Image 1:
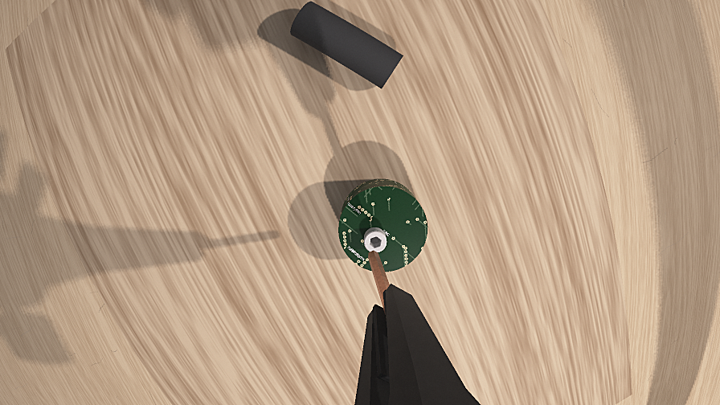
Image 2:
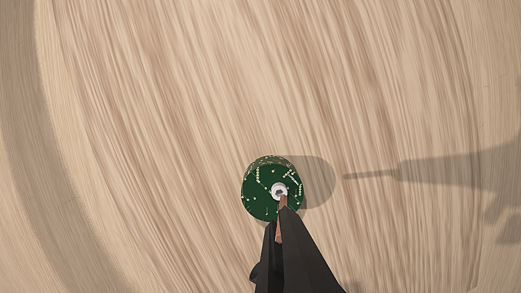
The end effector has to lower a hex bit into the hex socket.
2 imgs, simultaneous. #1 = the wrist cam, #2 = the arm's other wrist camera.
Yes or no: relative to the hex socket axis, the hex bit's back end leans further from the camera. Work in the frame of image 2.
No
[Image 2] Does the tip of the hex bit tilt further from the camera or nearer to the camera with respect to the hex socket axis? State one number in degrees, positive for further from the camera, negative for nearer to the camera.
7.0
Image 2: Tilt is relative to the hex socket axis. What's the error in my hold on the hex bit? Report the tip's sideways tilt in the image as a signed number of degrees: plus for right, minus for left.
4.4°
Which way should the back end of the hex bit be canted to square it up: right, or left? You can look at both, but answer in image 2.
It should be canted right.
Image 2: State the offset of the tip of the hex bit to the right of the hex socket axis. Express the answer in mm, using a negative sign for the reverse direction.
2
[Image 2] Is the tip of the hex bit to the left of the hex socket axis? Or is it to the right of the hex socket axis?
Right
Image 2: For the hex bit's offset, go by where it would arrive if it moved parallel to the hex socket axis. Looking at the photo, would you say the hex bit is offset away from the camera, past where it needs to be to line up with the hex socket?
No
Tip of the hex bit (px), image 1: (373, 255)
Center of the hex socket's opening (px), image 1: (375, 242)
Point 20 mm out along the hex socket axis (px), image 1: (377, 257)
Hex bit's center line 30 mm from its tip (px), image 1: (384, 289)
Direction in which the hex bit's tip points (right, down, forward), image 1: [-0.11, -0.30, 0.95]
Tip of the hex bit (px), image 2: (283, 197)
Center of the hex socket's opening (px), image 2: (279, 193)
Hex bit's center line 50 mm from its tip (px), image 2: (281, 229)
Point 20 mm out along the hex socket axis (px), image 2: (281, 205)
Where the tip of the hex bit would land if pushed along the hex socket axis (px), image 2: (282, 190)
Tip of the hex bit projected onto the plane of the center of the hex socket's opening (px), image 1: (372, 246)
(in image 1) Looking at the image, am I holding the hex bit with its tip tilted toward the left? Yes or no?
Yes
